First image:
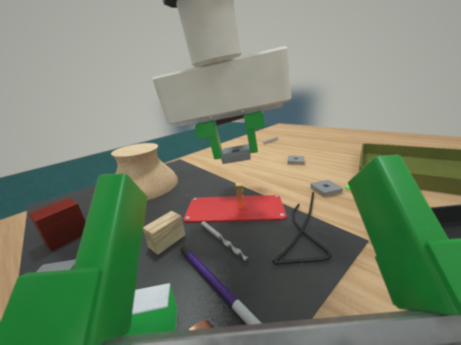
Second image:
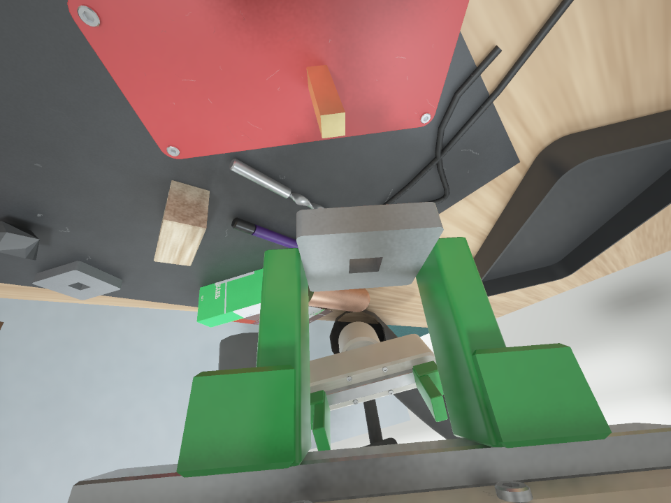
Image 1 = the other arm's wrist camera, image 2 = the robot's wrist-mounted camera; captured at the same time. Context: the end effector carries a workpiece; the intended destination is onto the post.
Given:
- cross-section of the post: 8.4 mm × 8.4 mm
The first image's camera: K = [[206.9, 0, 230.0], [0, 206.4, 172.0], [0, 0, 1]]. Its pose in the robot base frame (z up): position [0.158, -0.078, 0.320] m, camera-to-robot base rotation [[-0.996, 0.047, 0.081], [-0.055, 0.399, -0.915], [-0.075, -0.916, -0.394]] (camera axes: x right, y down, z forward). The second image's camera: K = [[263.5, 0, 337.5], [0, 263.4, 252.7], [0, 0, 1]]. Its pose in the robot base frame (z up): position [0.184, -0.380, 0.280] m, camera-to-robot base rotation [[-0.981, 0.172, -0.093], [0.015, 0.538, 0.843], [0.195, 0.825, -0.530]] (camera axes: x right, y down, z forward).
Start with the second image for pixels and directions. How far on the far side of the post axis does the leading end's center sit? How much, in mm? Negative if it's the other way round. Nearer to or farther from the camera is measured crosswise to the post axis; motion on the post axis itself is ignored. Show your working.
The second image: leading end at [361, 242], post at [333, 125]
The first image: leading end at [236, 156], post at [239, 184]
Let g be the gap along the axis, d the offset away from the second image's camera, and s the offset to the right in the second image
s ≈ -2.4 mm
In the second image it looks 31.6 mm out along the axis: 0.54 g + 0.84 d + 0.02 s = 31.6
In the first image it looks 33.8 mm out along the axis: 0.89 g - 0.44 d + 0.09 s = 33.8
Solving: g = 43.1 mm, d = 9.9 mm
Answer: 9.9
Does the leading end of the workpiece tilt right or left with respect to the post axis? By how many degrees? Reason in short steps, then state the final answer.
Leading end at [361, 242]
10 mm back along its center line: [366, 273]
If it were straight, that would be at [370, 272]
The difference has a component of 4.8 px left
At about 3.68 px/mm, that's 4.8 / 3.68 = 1.3 mm
Its back end leans asin(1.3 / 10) = 7° that way, so its leading end points right
Answer: Right, 7 degrees
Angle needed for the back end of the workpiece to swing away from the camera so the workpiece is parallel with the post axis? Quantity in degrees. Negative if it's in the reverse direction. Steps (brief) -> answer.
Leading end at [361, 242]
10 mm back along its center line: [366, 273]
If it were straight, that would be at [370, 272]
The difference has a component of 0.4 px away from the camera
At about 1.63 px/mm, that's 0.4 / 1.63 = 0.2 mm
Its back end leans asin(0.2 / 10) = 1° that way, so its leading end points toward the camera
Answer: -1
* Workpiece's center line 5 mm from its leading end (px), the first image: [236, 152]
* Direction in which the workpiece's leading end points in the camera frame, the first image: [0.20, 0.88, 0.43]
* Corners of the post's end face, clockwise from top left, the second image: [320, 115], [345, 112], [345, 135], [322, 138]
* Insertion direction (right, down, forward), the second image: [-0.19, -0.83, 0.53]
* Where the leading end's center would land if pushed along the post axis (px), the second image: [334, 151]
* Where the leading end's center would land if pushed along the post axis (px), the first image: [238, 187]
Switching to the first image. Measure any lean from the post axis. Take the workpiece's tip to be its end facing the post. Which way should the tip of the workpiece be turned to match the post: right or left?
Left
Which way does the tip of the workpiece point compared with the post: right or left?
Right
